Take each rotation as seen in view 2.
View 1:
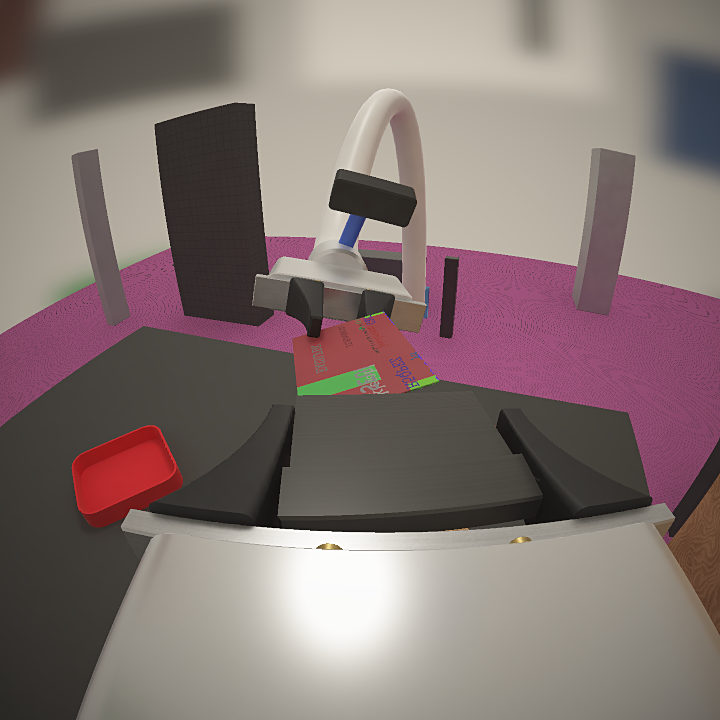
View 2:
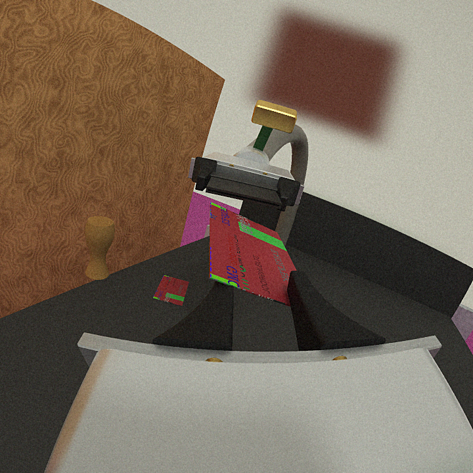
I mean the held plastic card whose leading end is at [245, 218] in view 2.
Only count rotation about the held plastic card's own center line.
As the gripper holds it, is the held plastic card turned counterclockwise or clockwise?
clockwise
